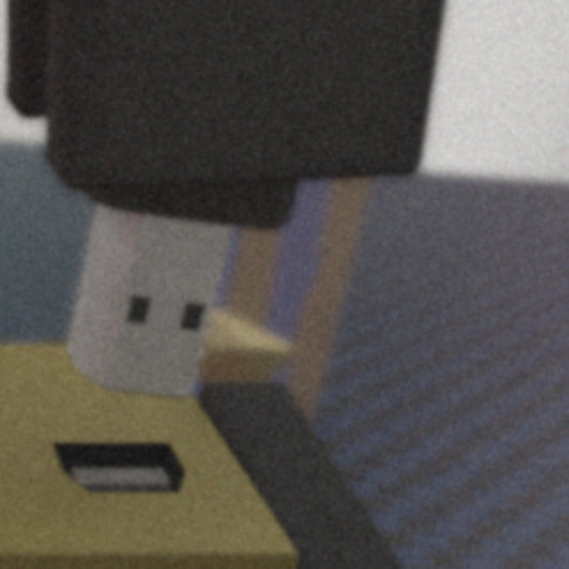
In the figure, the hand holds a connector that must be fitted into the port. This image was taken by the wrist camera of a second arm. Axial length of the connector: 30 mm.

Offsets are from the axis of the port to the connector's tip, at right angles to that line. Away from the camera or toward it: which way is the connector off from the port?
away

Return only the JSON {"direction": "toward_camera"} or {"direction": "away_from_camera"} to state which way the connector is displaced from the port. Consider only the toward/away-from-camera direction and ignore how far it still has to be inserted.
{"direction": "away_from_camera"}

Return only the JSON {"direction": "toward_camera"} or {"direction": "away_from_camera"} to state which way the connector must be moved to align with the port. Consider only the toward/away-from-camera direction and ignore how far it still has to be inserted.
{"direction": "toward_camera"}

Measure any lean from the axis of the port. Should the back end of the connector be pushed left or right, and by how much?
Left, 7°

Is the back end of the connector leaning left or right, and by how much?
Right, 7°

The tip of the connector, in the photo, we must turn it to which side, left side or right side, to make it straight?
right

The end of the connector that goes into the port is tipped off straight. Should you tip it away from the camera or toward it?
away

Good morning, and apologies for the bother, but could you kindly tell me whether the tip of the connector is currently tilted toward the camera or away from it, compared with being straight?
Toward
